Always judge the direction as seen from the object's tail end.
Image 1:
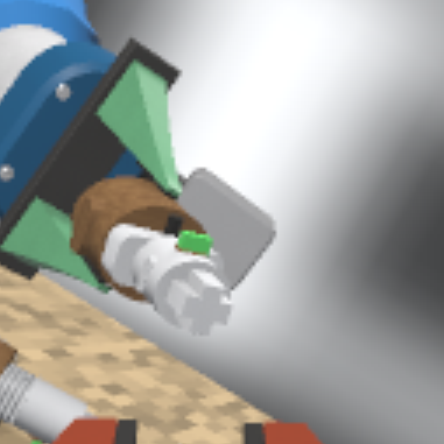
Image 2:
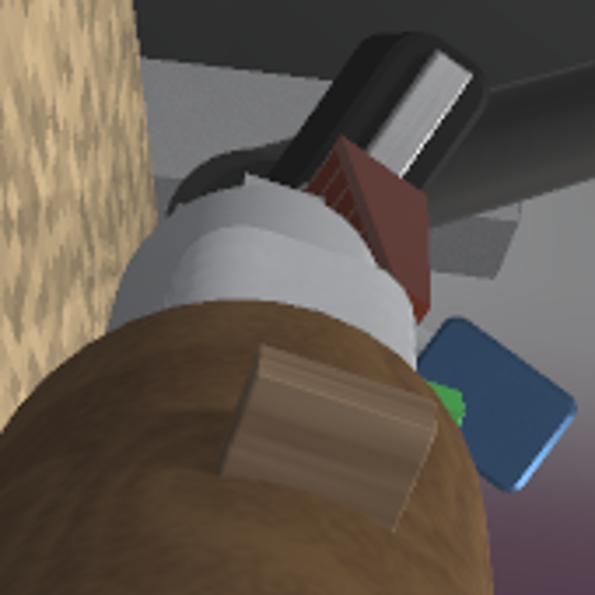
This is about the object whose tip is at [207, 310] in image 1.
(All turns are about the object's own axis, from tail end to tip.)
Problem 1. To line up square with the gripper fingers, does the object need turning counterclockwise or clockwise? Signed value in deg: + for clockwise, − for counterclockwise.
-17
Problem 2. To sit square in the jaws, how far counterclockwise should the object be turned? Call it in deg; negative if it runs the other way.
17
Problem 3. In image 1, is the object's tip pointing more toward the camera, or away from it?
toward
